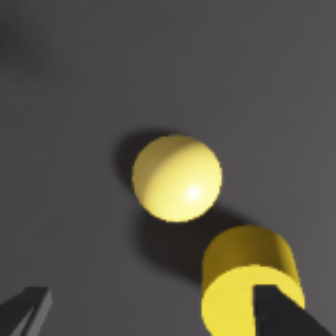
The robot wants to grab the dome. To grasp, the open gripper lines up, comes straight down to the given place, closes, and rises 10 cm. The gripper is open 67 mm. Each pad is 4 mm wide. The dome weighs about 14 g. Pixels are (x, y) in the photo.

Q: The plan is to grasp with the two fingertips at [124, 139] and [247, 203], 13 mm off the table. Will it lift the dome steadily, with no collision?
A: No.
